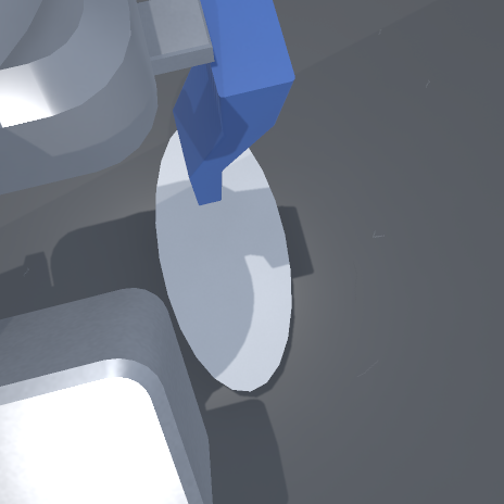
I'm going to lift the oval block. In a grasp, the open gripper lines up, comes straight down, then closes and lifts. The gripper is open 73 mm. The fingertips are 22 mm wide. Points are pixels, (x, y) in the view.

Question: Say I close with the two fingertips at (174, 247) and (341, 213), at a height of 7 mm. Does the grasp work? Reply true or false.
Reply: false
